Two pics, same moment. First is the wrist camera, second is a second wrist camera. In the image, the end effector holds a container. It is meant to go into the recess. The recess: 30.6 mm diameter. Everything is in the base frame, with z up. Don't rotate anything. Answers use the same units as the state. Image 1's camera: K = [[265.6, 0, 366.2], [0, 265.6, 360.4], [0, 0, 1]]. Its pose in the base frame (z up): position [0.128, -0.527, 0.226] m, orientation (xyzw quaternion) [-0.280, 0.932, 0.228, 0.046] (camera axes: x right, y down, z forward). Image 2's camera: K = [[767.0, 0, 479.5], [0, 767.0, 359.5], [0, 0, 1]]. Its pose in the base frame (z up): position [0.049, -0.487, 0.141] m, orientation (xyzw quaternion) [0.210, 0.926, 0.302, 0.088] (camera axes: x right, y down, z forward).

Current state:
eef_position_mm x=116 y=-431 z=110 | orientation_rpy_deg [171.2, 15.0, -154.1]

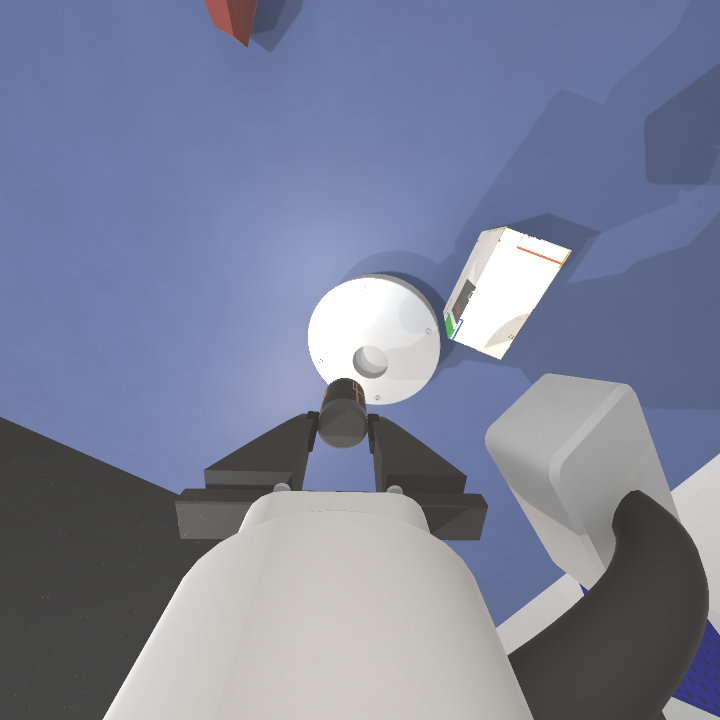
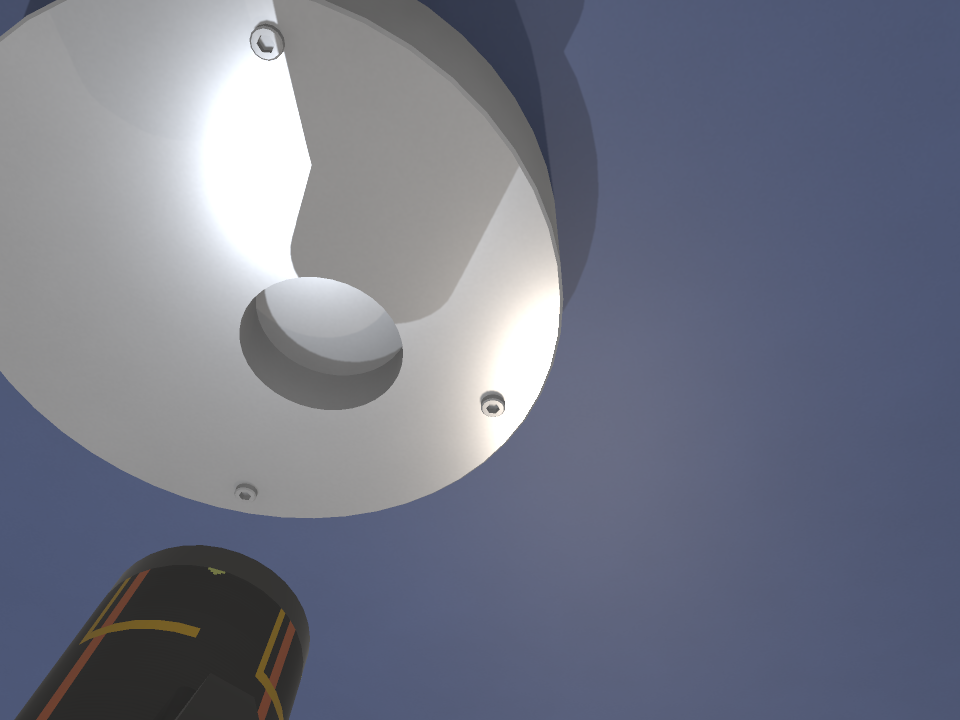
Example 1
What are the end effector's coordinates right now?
x=116 y=-431 z=110
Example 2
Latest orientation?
[171.2, 15.0, -154.1]
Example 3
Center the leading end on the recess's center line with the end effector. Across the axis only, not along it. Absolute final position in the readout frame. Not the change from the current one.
x=111 y=-433 z=110
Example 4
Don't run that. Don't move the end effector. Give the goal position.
x=116 y=-431 z=110
